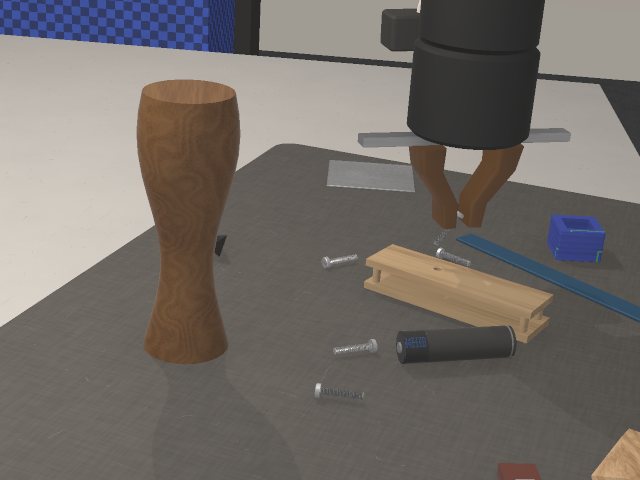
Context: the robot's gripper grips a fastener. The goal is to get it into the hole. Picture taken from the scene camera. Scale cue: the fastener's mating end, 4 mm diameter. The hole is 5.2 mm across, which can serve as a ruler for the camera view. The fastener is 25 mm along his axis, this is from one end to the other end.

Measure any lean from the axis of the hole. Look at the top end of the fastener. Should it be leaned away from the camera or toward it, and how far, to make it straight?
Toward the camera, 19 degrees
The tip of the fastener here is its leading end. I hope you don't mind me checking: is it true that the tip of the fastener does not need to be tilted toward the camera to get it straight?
Yes
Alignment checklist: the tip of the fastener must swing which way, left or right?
right
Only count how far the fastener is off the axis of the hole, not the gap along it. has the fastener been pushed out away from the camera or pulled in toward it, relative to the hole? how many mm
pushed out away from the camera, 6.7 mm
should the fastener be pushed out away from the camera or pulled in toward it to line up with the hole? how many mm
pulled in toward the camera, 6.7 mm
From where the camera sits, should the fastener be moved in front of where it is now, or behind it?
in front
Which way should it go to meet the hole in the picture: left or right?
Right
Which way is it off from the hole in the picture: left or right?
Left
